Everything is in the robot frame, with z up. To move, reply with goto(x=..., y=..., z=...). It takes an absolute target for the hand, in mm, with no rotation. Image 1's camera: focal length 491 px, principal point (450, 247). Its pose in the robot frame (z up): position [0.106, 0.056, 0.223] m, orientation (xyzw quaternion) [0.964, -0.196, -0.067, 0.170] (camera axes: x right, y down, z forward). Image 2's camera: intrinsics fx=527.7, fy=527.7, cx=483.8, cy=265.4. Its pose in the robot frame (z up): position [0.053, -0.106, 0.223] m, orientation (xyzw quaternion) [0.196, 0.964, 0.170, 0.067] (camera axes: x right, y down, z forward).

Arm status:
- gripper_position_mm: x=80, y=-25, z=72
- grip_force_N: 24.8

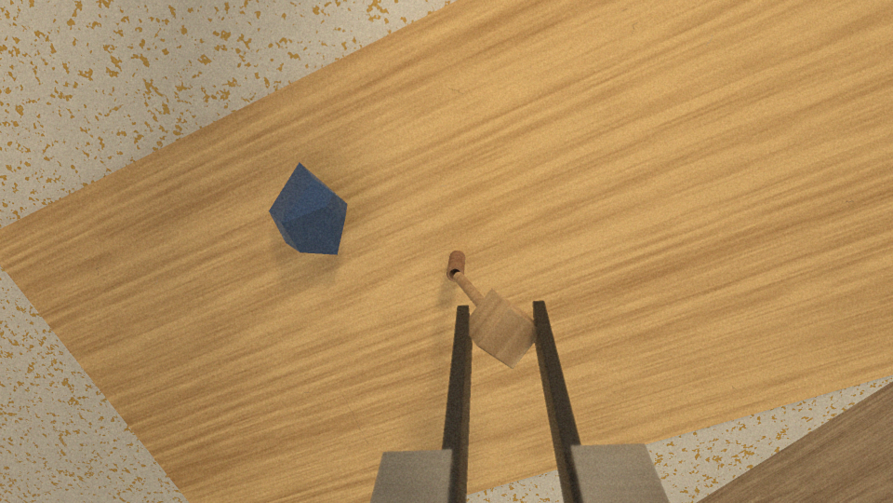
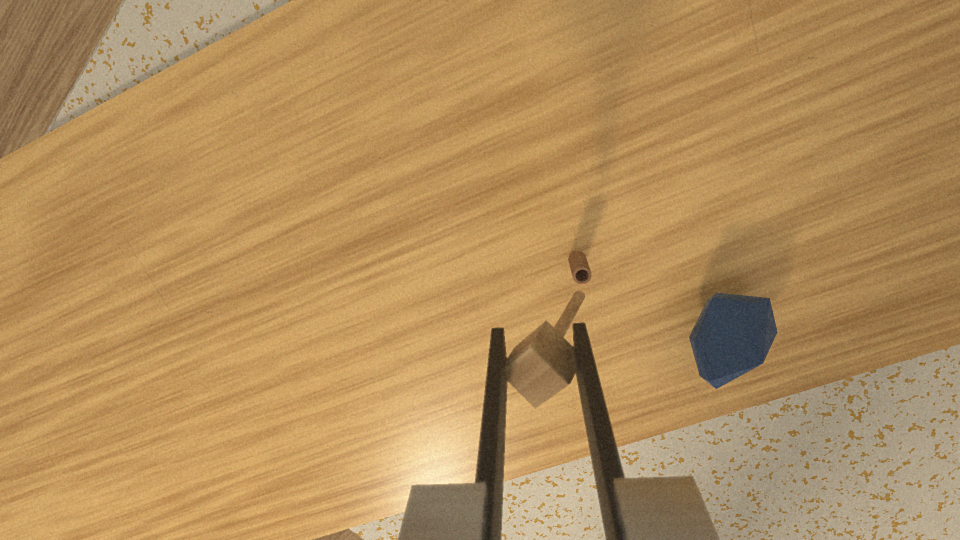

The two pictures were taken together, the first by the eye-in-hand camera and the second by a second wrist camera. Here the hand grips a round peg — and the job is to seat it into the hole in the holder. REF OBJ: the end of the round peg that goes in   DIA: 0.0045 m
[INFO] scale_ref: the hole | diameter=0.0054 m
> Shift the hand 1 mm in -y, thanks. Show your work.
Now at x=80, y=-25, z=72
Move by x=0, y=-1, z=0
x: 80 + 0 = 80
y: -25 - 1 = -26
z: 72 + 0 = 72
=> goto(x=80, y=-26, z=72)
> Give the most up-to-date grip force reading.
24.8 N
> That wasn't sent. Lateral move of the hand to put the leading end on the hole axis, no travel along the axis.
goto(x=77, y=-28, z=72)
